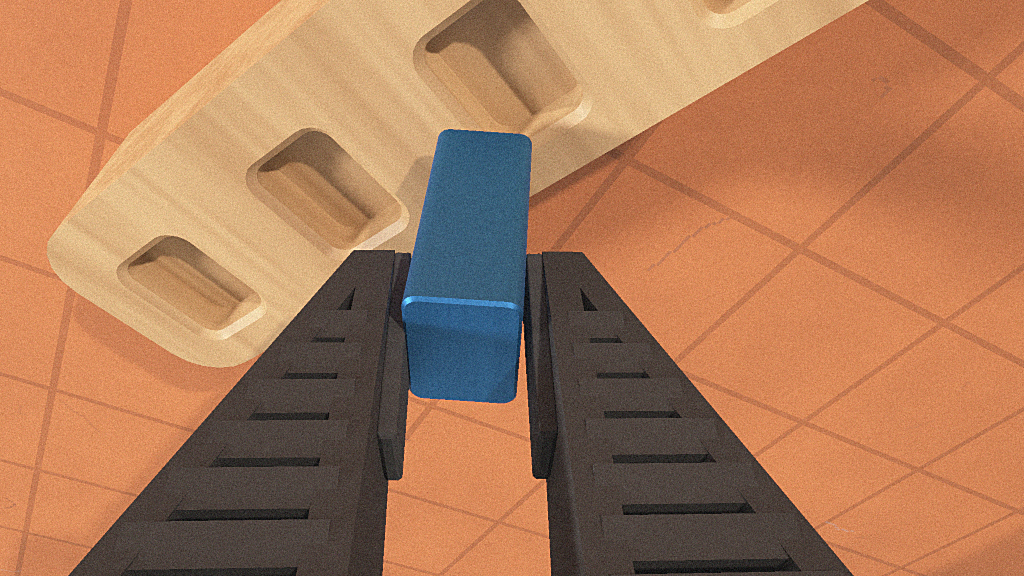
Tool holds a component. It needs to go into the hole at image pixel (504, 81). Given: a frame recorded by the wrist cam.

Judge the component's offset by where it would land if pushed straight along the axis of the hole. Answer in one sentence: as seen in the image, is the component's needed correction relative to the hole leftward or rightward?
Its needed correction is rightward.
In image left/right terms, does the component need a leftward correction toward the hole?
No
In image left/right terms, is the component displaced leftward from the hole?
Yes
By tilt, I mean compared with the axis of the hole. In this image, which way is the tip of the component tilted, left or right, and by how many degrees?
Right, 2 degrees
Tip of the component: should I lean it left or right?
Left.
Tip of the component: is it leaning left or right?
Right.
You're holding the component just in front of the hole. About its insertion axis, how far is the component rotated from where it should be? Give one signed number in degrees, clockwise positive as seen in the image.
+39°
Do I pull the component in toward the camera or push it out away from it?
Pull it in toward the camera, 11 mm.
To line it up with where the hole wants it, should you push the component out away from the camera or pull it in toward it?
Pull in
